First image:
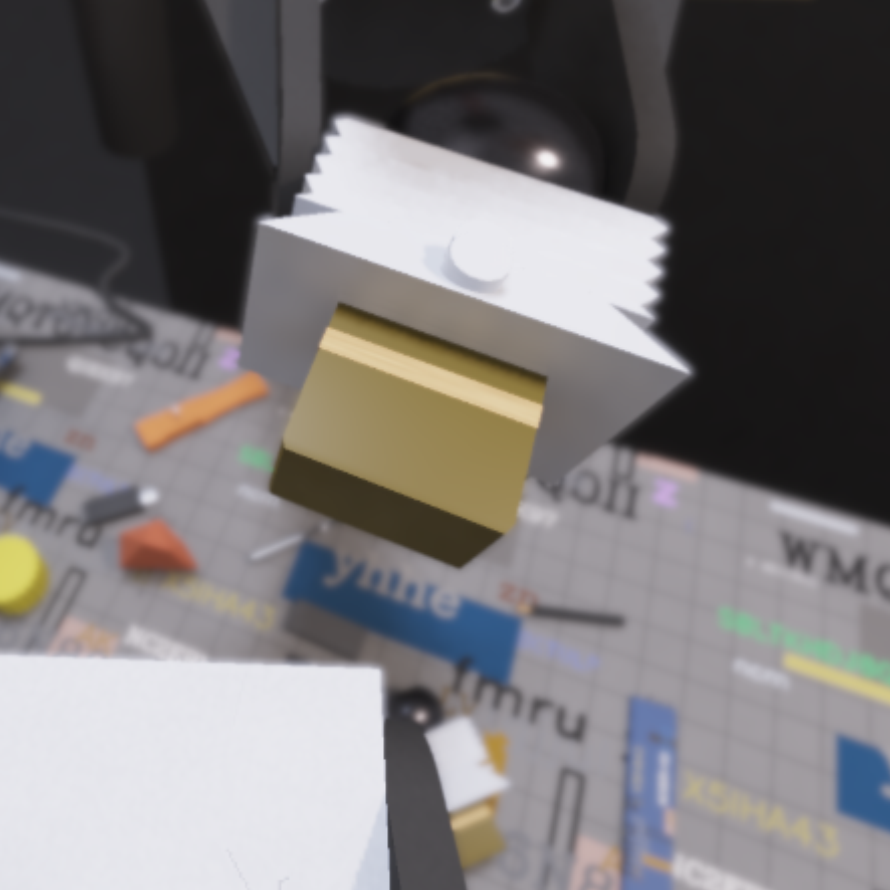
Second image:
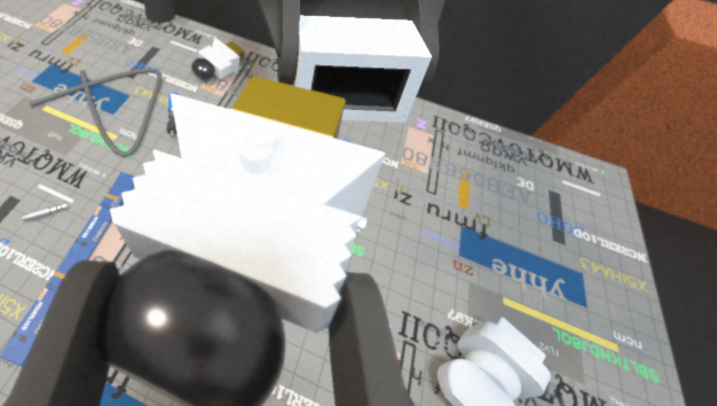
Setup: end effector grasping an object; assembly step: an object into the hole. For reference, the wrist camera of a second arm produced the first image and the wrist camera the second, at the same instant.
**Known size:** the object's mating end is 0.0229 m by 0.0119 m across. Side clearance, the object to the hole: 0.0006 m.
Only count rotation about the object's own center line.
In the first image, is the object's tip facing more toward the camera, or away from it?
Toward

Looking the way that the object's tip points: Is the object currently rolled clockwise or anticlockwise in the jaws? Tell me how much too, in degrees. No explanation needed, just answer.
3 deg anticlockwise

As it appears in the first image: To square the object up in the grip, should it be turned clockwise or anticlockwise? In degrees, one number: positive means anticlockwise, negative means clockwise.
3
